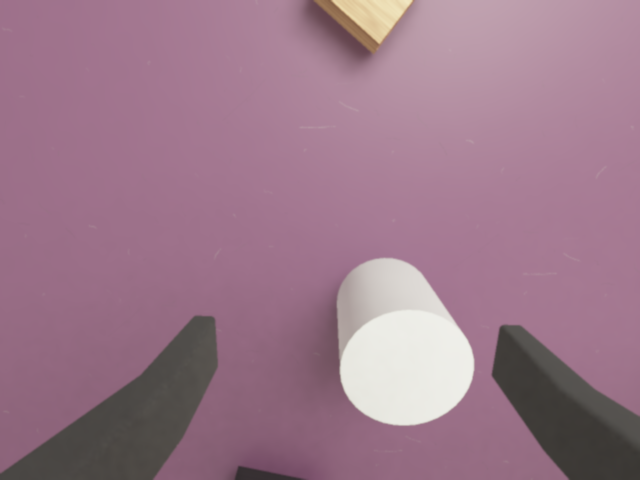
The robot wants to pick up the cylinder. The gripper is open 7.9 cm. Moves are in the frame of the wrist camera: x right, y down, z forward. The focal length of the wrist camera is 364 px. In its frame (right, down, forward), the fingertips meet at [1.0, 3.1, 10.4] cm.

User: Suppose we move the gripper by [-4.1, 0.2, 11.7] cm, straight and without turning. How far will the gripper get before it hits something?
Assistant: About 8.1 cm
